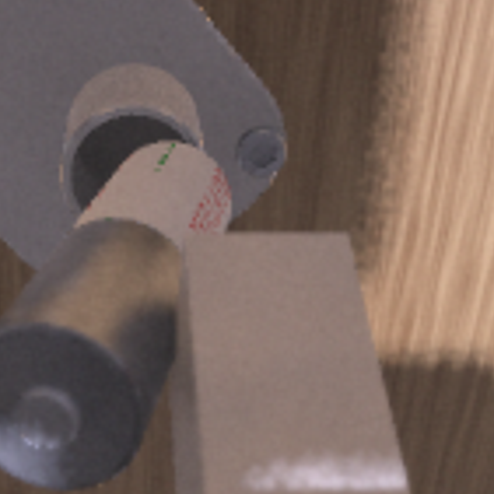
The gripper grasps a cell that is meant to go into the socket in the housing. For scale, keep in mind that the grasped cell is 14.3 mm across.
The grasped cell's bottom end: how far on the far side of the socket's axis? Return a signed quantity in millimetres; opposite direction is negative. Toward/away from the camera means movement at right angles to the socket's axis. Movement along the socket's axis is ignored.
+2.3
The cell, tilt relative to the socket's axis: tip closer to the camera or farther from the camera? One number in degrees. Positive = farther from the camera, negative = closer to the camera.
+5
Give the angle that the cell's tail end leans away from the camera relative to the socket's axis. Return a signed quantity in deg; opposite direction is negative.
-5
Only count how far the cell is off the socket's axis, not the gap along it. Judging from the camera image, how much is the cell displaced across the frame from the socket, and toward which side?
4.3 mm toward the right
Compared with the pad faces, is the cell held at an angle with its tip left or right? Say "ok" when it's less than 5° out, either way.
right
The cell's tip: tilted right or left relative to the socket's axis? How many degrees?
12° right
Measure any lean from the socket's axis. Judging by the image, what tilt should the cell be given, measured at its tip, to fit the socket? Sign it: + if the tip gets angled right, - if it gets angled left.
-12°
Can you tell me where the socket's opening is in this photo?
(133, 177)
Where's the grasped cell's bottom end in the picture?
(170, 201)
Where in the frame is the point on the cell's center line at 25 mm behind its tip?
(123, 283)
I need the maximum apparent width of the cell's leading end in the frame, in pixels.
122
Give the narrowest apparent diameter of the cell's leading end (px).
116
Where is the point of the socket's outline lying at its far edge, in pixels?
(136, 234)
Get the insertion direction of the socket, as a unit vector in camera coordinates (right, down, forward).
[0.03, -0.55, 0.84]
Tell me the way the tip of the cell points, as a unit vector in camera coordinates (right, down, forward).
[0.25, -0.47, 0.85]
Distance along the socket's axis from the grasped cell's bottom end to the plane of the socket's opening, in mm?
2.6 mm
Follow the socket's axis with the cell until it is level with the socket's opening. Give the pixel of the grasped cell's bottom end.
(170, 193)
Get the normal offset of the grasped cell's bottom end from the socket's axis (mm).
4.9
